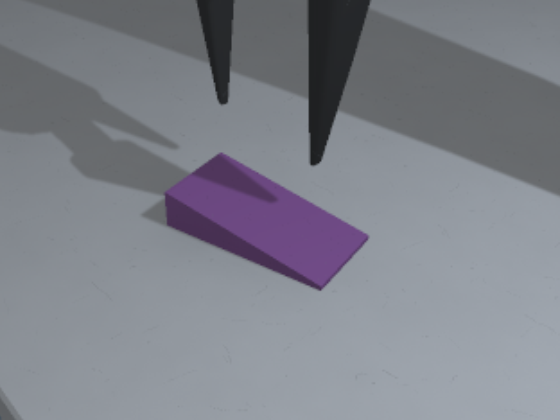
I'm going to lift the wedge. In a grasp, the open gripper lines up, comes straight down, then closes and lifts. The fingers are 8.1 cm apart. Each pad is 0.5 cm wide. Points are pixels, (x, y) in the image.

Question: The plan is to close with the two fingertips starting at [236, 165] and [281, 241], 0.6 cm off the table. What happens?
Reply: A finger hits the wedge on the way in.
